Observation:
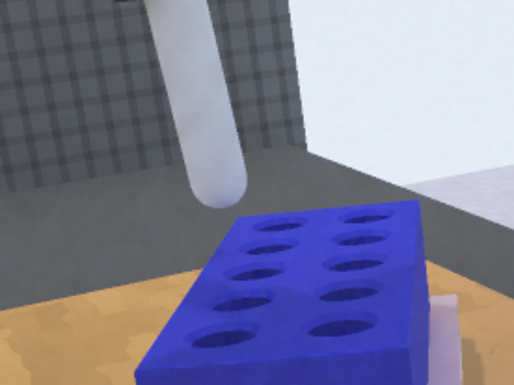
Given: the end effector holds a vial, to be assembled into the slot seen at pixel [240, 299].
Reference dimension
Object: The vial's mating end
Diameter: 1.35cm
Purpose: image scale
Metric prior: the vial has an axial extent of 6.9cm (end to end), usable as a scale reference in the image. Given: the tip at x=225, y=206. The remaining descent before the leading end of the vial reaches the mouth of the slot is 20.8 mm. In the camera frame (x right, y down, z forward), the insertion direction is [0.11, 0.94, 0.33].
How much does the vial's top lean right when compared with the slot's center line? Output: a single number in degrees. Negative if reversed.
-5
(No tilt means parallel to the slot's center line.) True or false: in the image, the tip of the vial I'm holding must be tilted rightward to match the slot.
False
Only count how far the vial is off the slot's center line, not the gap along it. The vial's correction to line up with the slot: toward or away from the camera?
Toward
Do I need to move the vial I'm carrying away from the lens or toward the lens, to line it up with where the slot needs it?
I need to move it toward the lens.
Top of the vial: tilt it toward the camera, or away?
Away
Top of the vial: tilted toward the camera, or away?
Toward
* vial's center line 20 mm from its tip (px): x=205, y=124
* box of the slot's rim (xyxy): [211, 290, 270, 309]
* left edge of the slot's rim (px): x=211, y=304
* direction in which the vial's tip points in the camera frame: [0.18, 0.90, 0.39]
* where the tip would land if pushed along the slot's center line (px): x=237, y=289
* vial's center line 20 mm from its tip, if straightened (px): x=212, y=122
